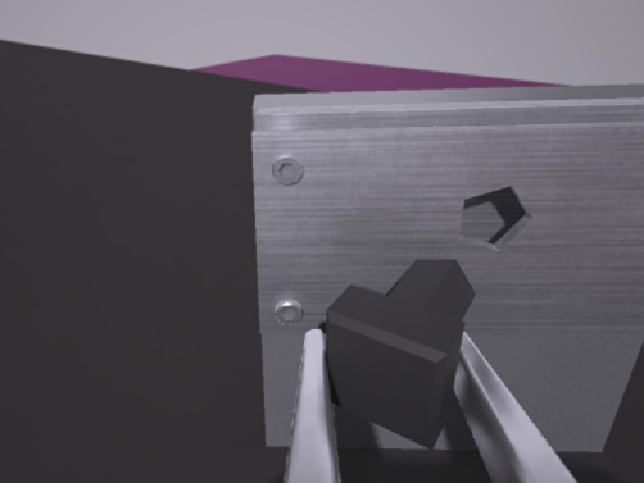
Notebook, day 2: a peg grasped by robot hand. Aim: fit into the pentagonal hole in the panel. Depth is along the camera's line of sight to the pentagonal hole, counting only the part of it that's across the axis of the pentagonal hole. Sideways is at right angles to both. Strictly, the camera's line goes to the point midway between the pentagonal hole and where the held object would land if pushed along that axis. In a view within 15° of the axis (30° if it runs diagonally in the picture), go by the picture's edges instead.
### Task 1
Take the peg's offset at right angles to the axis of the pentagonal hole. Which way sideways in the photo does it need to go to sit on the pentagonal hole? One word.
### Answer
right
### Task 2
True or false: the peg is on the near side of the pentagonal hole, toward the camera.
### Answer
False
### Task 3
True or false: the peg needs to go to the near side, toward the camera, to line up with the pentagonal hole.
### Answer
True
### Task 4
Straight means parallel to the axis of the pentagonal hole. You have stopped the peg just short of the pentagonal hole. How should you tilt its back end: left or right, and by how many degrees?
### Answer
Right, 26°
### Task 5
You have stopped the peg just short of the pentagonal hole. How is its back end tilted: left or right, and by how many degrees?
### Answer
Left, 26°
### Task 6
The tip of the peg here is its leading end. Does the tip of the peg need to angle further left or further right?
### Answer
Further left
